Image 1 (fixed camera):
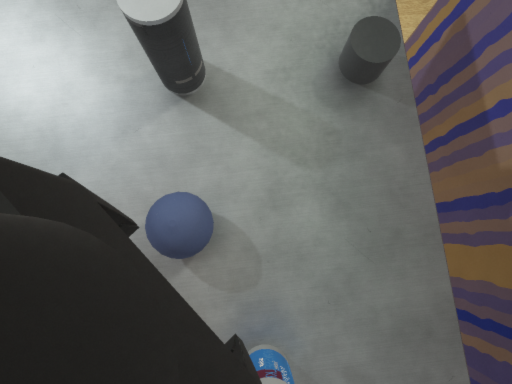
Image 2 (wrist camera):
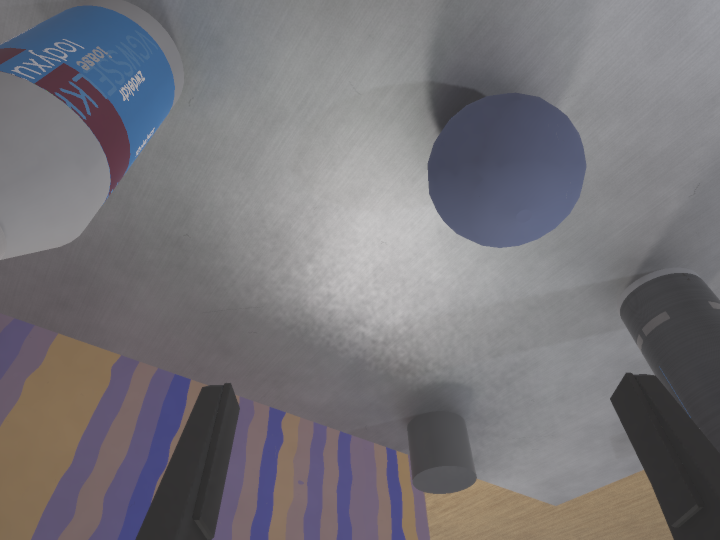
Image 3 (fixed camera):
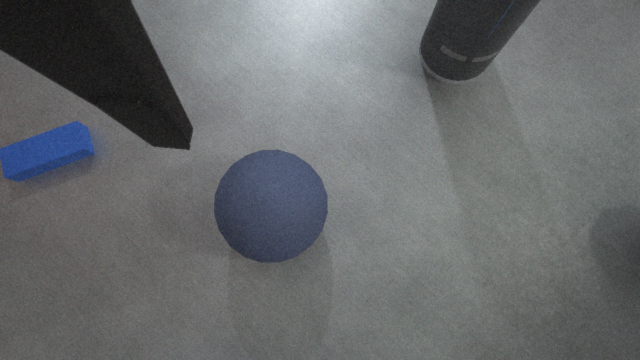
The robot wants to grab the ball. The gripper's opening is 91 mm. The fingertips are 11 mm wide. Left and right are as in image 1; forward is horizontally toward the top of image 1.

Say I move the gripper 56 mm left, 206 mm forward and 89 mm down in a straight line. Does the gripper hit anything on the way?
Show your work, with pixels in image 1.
Path of the gripper's tip: (180, 285) to (148, 57)
Height above the table: 152 mm to 64 mm
Nothing is in the way.
Answer: No.
